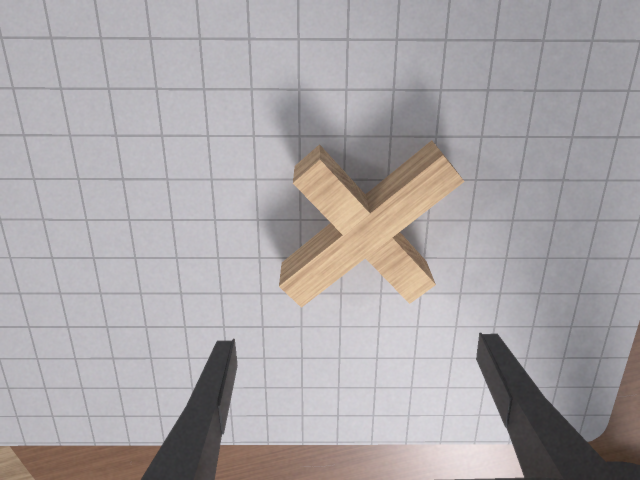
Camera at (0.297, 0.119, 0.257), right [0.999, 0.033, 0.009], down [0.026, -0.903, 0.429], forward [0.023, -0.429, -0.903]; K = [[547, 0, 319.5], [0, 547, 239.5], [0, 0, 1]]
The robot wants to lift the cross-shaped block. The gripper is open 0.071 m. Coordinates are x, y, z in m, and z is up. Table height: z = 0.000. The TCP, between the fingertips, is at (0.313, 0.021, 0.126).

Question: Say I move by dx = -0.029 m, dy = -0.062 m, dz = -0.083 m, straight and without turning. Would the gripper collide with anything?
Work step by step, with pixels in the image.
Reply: Path of the gripper's tip: (356, 348) to (276, 349)
Height above the table: 0.126 m to 0.043 m
Nothing is in the way.
Answer: No
